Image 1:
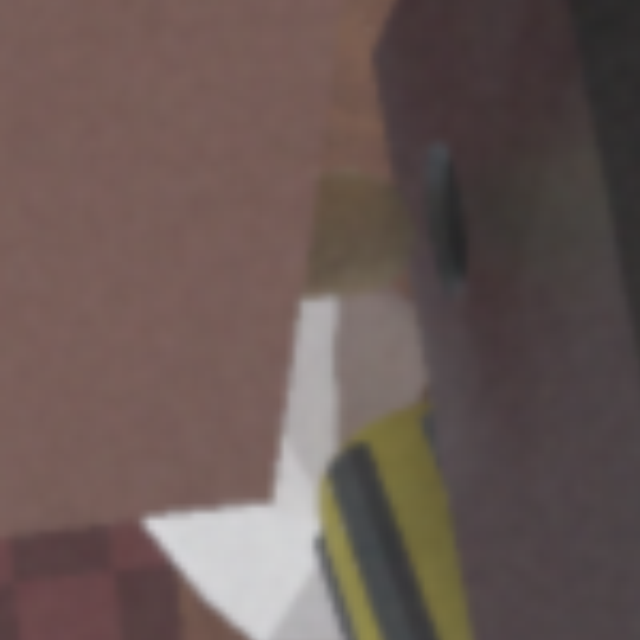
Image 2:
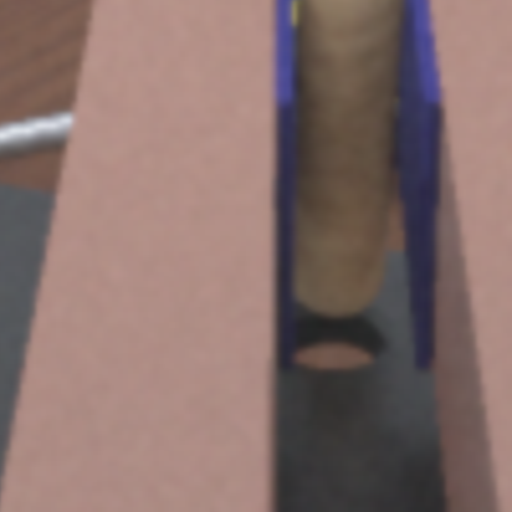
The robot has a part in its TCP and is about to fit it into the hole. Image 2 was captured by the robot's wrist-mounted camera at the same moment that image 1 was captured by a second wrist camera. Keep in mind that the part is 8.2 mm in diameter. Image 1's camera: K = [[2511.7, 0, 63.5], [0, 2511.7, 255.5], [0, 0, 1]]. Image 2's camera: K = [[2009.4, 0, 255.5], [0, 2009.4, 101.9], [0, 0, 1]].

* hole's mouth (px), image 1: (445, 221)
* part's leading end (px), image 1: (412, 229)
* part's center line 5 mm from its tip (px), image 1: (336, 234)
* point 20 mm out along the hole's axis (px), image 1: (139, 255)
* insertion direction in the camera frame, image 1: [0.99, -0.11, 0.08]
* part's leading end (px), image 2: (334, 306)
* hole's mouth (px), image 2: (333, 331)
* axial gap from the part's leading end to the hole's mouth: 2.1 mm
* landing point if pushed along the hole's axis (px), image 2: (334, 326)
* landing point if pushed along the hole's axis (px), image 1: (443, 226)
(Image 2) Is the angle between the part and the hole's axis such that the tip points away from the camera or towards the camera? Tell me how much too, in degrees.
away, 1°
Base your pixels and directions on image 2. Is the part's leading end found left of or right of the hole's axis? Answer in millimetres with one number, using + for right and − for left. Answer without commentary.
+0.1
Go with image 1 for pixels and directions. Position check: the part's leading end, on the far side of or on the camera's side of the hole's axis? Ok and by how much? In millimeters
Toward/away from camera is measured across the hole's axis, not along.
far side, 0.6 mm
